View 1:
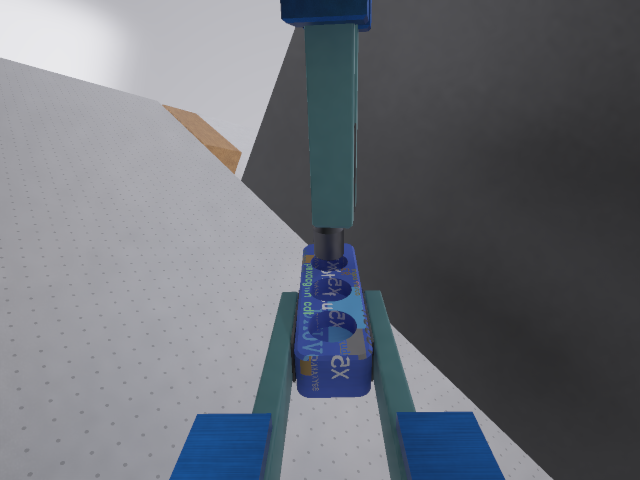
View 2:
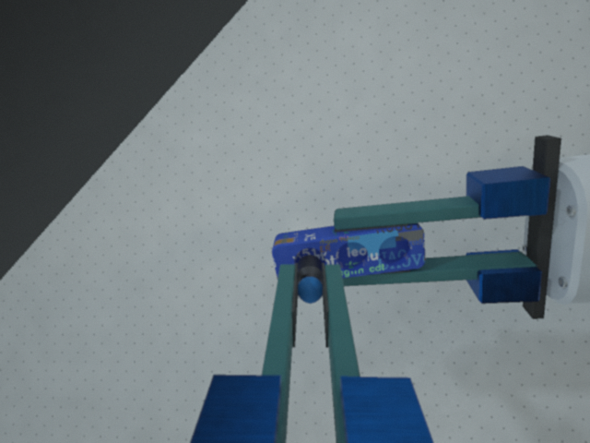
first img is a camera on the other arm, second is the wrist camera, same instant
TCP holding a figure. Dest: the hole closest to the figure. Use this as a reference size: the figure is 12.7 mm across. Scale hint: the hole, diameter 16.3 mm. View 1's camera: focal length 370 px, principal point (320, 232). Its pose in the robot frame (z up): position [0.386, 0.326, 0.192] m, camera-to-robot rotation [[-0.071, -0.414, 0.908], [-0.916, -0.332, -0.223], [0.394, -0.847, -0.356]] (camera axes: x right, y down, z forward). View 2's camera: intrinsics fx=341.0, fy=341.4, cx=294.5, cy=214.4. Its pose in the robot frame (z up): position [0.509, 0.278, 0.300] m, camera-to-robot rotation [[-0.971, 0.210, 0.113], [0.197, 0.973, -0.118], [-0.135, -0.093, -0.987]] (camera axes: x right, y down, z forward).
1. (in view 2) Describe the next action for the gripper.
It's lined up and straight, so push it straight in.
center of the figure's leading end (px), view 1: (329, 254)
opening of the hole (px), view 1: (329, 261)
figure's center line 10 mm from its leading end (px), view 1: (328, 232)
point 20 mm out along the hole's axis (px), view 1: (328, 219)
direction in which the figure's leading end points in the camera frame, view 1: [0.03, 0.91, 0.42]
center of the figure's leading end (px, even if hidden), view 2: (310, 265)
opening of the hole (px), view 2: (310, 262)
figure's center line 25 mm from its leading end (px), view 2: (310, 293)
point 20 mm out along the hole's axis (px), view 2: (310, 282)
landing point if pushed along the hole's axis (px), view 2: (310, 262)
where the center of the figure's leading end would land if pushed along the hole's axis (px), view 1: (329, 261)
